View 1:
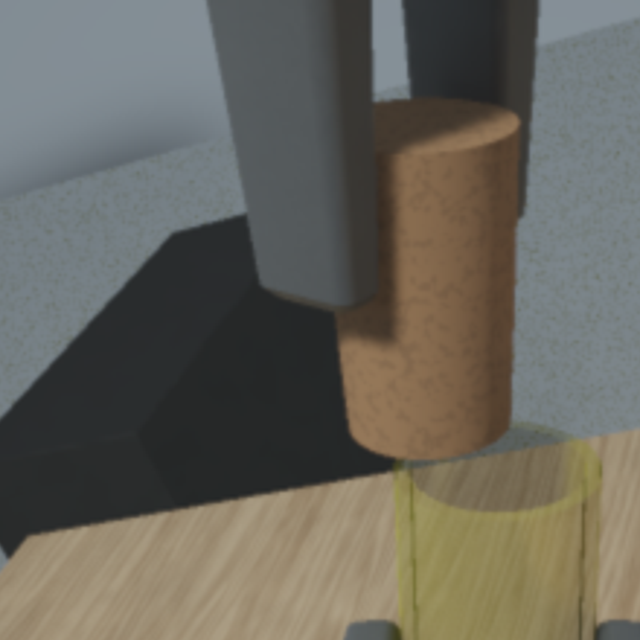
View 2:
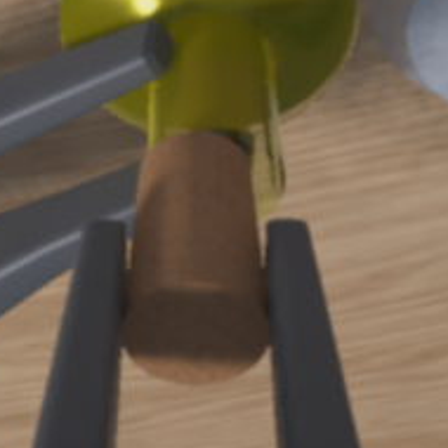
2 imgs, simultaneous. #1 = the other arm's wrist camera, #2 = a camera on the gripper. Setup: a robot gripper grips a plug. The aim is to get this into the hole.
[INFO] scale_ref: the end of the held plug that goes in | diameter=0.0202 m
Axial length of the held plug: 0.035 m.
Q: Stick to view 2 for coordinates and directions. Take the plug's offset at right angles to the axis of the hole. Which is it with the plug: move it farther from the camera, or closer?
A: Move it farther from the camera, 7.0 mm.
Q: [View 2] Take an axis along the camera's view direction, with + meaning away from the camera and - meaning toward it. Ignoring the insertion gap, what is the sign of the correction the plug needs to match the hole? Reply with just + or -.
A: +
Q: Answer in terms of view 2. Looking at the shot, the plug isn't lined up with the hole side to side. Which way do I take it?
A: Right
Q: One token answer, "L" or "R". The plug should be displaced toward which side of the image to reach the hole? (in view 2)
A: R
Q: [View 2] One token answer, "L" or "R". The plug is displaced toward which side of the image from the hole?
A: L
